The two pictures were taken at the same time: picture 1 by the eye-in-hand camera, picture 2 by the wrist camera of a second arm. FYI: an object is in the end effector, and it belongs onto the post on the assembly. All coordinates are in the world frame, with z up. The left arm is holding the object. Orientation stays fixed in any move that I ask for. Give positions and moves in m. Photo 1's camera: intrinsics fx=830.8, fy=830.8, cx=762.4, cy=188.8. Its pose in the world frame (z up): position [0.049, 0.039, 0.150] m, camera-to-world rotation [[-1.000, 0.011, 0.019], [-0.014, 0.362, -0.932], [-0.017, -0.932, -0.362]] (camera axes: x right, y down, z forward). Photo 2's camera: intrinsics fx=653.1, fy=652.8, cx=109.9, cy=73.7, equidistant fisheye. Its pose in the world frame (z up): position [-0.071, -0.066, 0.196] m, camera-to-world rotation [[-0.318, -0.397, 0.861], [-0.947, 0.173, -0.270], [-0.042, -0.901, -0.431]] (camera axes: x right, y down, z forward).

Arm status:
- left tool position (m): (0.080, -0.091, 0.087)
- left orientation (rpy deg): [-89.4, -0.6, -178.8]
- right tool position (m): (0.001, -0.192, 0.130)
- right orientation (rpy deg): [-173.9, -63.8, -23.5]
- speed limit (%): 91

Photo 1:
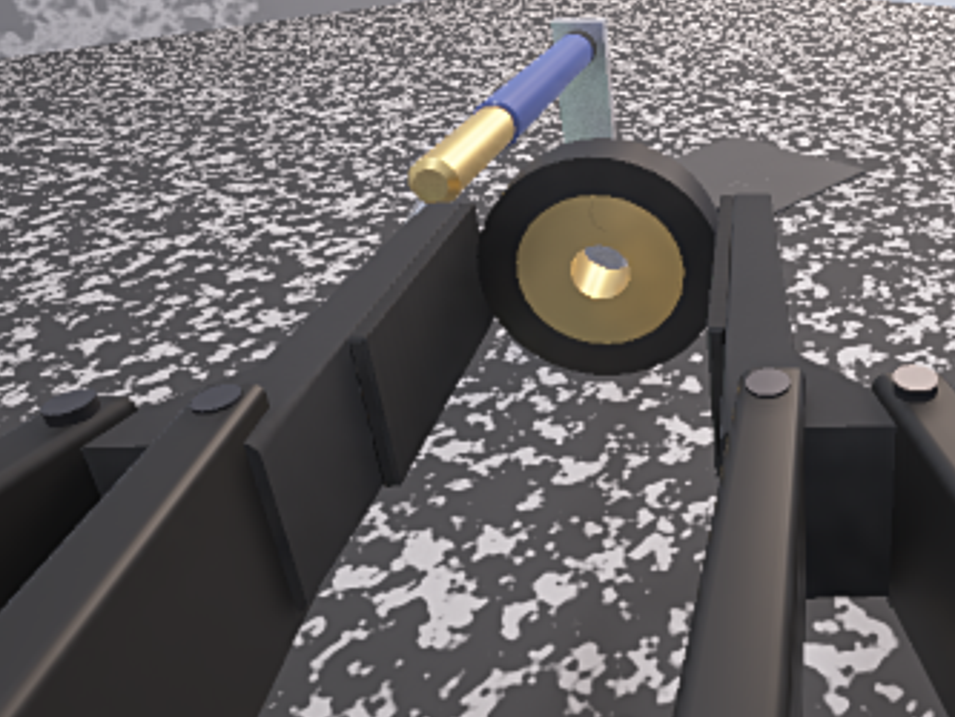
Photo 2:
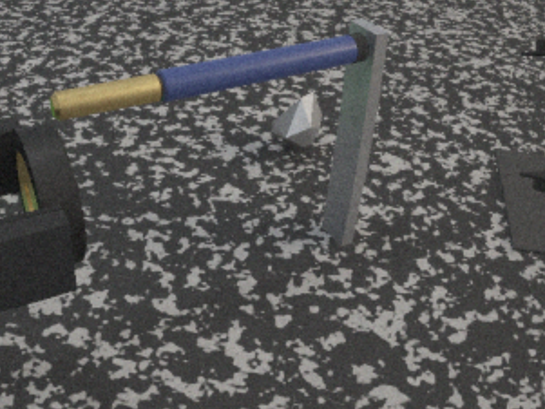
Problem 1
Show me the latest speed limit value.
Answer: 91%
